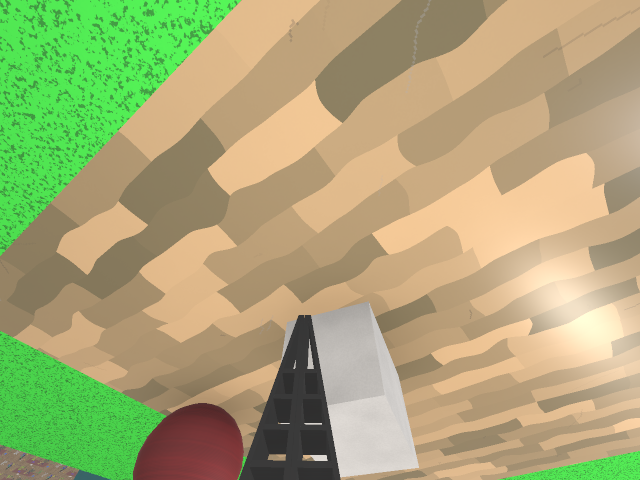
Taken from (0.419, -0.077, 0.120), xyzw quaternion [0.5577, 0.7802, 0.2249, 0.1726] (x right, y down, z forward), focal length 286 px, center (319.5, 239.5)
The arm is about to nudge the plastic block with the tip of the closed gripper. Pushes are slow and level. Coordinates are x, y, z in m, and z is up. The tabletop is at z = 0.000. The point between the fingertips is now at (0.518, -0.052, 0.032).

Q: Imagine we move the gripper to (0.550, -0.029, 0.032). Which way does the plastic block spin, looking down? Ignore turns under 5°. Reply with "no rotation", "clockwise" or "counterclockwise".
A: no rotation

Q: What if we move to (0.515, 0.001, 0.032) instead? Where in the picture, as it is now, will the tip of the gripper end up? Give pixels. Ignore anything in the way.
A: (412, 345)
